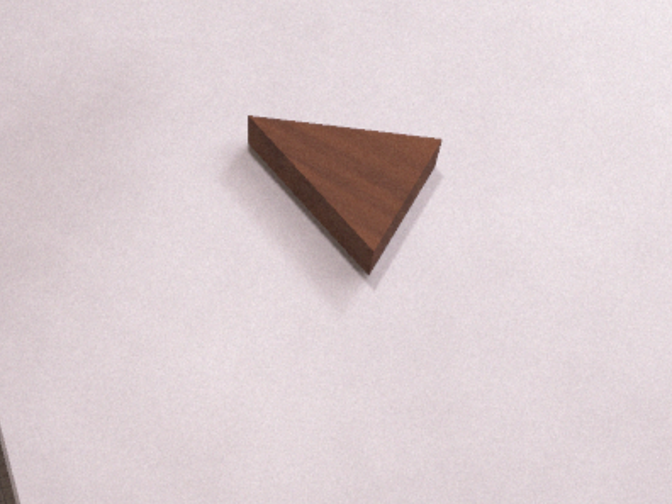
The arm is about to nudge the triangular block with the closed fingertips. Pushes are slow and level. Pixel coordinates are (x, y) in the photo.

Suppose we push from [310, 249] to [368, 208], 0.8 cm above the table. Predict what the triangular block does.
It slides, and turns counterclockwise by about 35° (seen from above).
